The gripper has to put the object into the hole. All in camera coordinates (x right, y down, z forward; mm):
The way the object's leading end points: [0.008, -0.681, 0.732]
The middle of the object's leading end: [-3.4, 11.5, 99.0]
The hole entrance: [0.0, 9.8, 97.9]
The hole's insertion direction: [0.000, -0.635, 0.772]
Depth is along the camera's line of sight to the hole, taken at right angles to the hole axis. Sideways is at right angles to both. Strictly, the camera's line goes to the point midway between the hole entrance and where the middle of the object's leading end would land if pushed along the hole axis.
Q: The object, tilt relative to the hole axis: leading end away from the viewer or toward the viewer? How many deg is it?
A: 3° toward
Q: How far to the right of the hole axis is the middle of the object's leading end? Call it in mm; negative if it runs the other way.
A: -3
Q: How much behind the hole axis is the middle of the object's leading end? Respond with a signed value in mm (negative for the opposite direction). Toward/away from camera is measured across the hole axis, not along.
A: +2
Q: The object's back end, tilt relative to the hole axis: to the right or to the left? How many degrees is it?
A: 0°
